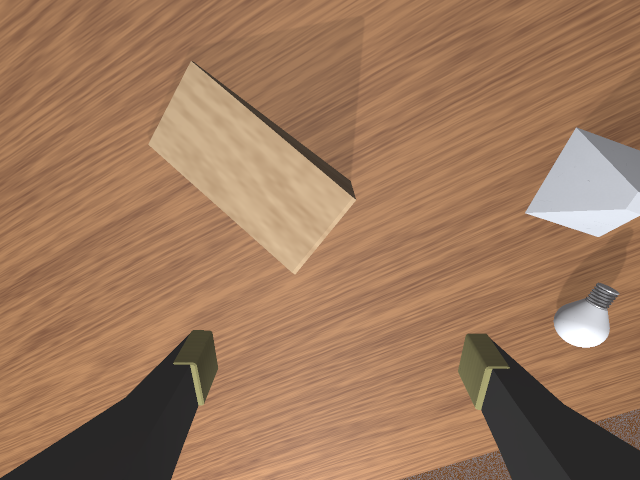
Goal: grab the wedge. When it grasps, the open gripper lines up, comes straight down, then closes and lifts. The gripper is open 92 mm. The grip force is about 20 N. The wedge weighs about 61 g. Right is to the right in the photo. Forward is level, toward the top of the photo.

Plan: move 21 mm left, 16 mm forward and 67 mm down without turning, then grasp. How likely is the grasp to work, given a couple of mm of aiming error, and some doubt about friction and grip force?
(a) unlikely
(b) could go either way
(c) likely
a

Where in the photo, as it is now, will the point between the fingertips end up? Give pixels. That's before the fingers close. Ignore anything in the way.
(295, 241)
